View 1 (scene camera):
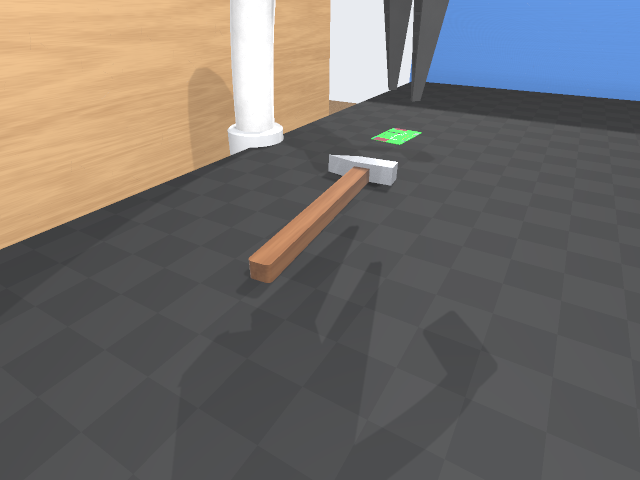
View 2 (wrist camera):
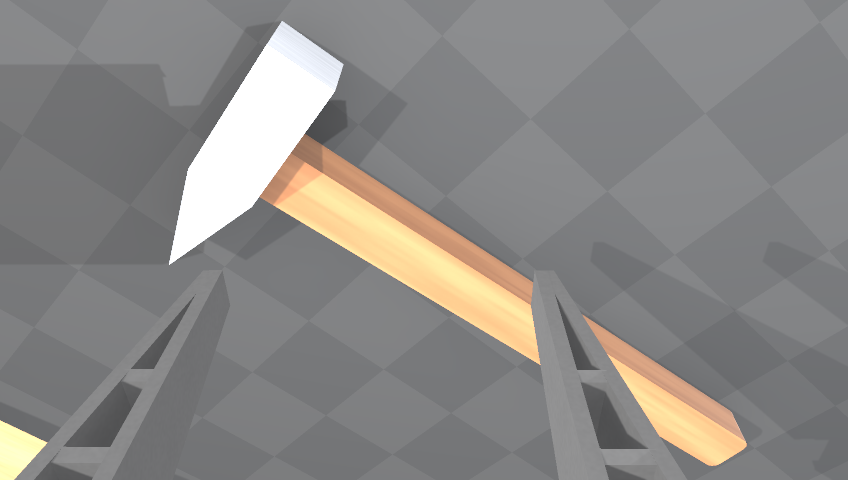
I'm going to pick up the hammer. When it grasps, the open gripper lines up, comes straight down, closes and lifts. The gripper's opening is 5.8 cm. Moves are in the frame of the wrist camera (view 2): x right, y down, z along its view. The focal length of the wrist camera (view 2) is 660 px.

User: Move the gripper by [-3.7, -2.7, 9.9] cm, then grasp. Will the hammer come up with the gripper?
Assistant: No
